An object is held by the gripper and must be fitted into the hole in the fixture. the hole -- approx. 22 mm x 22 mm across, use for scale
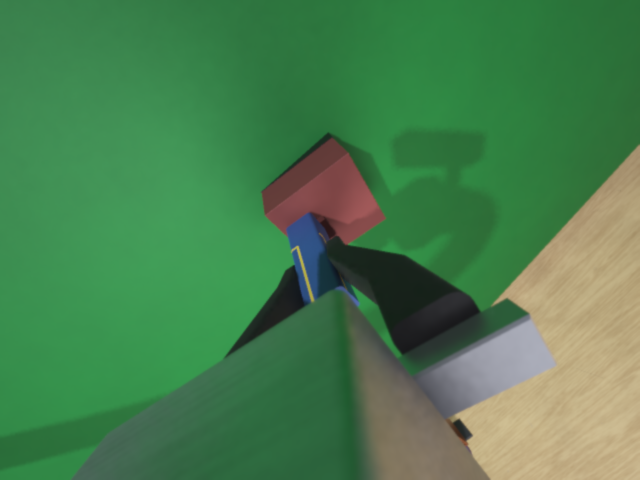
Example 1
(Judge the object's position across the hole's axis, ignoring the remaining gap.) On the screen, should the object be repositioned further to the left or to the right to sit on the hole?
It should be repositioned further to the right.
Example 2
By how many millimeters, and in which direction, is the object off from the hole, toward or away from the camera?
9 mm toward the camera
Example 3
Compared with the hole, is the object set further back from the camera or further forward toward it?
Further forward
